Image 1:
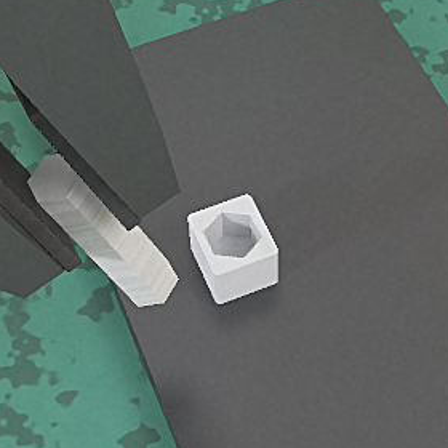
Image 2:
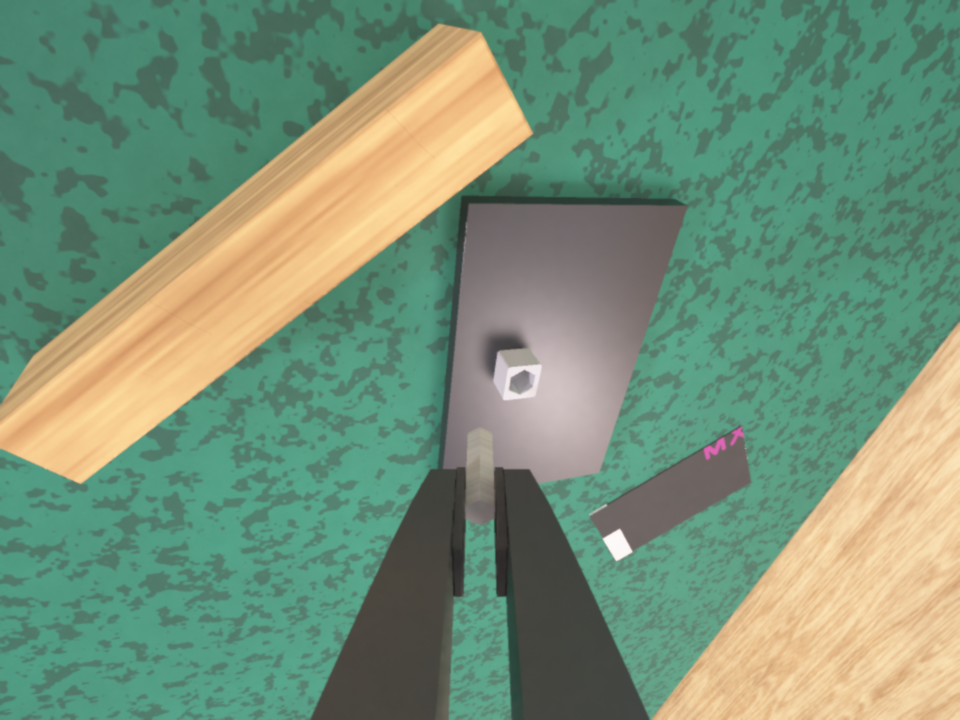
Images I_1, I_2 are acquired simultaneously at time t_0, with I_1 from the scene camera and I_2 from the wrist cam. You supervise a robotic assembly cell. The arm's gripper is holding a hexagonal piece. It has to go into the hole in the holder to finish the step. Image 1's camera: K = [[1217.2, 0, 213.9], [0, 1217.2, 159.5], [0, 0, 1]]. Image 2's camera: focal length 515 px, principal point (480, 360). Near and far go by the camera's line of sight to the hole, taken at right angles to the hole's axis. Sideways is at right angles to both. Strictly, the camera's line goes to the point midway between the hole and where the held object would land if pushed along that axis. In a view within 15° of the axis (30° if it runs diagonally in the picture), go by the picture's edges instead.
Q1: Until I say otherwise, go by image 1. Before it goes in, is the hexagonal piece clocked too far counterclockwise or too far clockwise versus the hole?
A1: counterclockwise

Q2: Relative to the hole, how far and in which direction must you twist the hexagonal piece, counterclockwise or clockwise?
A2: Twist it 5° clockwise.

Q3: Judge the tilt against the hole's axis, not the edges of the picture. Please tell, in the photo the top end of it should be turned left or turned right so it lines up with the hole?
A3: right

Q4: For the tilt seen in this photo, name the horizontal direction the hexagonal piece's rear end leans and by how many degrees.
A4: Left, 20°

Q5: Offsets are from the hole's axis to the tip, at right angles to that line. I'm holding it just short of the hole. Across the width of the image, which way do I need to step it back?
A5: To the right.

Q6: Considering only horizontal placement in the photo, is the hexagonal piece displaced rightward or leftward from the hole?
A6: It's displaced leftward.

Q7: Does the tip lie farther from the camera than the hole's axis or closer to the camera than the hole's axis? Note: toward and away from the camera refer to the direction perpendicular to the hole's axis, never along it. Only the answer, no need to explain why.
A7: closer

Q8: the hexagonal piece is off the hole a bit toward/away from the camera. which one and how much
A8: toward, 14.9 mm
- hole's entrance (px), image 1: (232, 233)
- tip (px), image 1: (152, 283)
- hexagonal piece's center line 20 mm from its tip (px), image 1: (93, 218)
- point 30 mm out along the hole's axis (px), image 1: (225, 125)
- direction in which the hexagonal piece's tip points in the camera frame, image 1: [0.38, 0.53, 0.76]
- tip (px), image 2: (480, 438)
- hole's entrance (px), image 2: (522, 382)
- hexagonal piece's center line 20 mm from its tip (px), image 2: (480, 482)
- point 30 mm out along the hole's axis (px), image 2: (562, 446)
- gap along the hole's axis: 11.9 mm
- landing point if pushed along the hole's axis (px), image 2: (468, 414)
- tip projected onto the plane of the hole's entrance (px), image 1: (159, 320)

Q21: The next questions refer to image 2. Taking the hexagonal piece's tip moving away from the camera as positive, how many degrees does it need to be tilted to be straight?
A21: -15°
